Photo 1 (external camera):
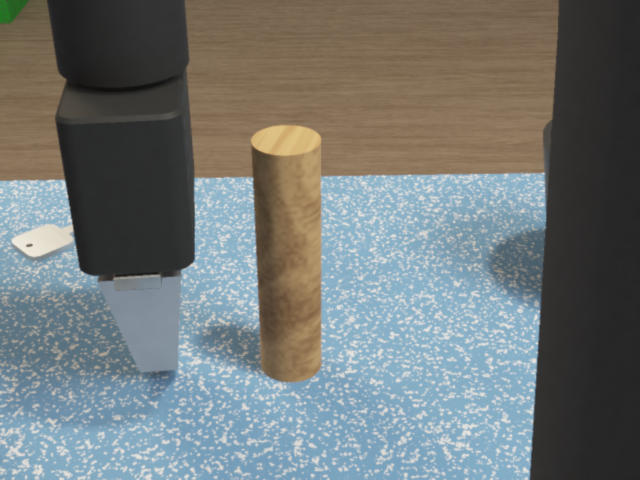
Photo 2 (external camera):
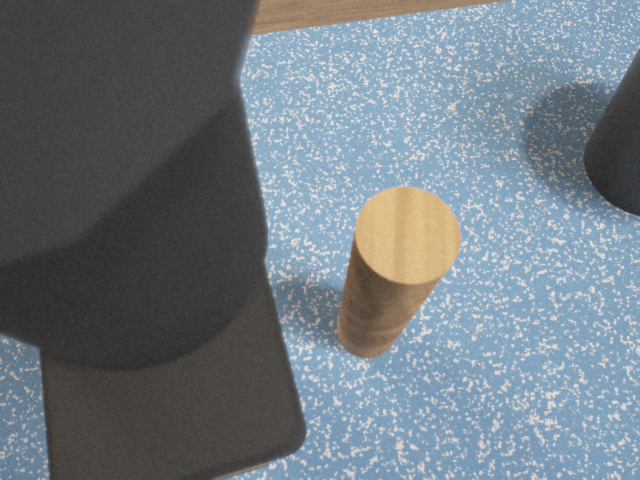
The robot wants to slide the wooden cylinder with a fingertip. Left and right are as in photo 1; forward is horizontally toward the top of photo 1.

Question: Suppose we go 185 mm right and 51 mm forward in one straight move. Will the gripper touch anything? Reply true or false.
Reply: true
